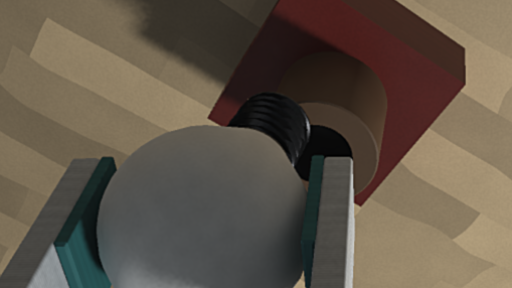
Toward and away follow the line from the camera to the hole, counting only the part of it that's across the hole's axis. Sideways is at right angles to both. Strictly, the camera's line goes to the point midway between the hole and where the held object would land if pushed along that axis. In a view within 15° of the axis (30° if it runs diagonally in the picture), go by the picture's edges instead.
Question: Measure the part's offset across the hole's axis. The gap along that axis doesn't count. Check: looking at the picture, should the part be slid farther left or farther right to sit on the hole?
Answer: Farther right

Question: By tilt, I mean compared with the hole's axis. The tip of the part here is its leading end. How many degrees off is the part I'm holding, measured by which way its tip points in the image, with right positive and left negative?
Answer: 6°

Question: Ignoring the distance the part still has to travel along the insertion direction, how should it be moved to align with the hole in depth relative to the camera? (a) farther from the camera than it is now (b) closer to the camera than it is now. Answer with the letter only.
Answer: a
